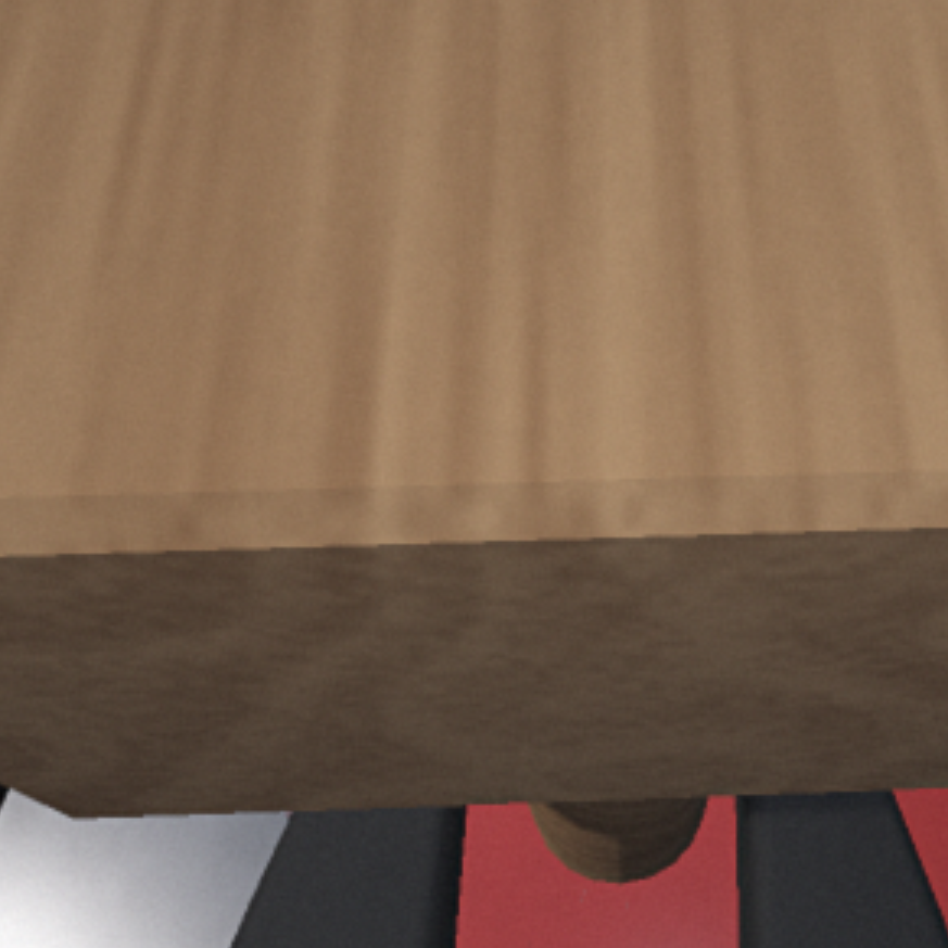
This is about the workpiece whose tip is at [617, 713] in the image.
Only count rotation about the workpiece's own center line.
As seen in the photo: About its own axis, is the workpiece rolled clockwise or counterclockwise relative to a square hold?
counterclockwise

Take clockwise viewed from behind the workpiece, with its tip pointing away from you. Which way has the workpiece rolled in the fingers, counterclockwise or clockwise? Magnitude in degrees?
counterclockwise, 3 degrees

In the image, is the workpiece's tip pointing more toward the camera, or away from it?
away
